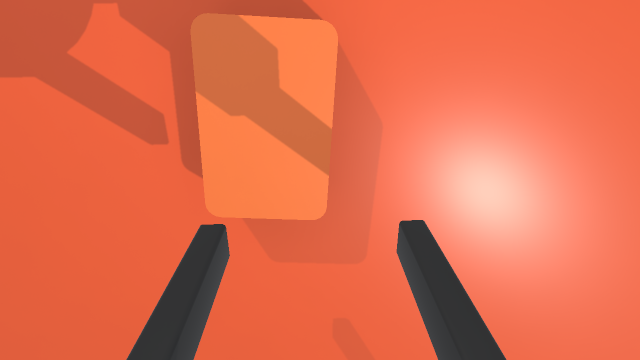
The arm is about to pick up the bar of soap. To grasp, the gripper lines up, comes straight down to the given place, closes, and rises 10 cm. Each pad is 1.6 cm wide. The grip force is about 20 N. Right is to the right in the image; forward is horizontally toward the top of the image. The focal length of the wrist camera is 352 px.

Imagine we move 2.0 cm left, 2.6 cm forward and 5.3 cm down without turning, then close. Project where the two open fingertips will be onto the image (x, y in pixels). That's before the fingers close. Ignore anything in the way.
(205, 141) and (338, 139)

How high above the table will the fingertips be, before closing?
0.7 cm

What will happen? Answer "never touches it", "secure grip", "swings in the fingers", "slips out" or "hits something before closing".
secure grip

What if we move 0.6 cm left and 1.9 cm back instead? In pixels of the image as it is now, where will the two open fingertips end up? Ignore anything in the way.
(219, 277) and (380, 274)

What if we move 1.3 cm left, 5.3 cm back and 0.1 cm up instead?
(212, 339) and (360, 335)

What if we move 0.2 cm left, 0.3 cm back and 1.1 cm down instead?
(230, 232) and (387, 229)

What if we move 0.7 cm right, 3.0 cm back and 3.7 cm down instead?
(261, 248) and (389, 245)

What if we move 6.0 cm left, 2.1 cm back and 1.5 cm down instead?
(111, 262) and (259, 258)

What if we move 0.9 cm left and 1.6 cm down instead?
(215, 220) and (368, 217)
